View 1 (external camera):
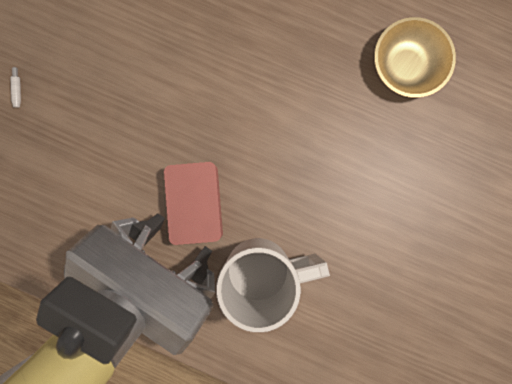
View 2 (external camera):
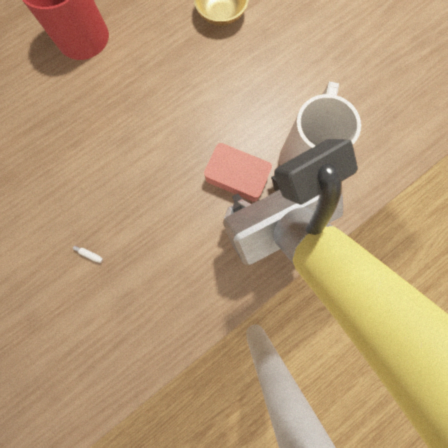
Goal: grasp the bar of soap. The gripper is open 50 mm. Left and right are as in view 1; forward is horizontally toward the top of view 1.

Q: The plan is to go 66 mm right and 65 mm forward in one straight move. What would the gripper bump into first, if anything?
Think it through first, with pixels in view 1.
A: Path of the gripper's tip: [182, 237] to [244, 175]
Height above the table: 13 mm to 13 mm
After 6 mm, a finger hits the bar of soap at [168, 214].
Answer: The bar of soap
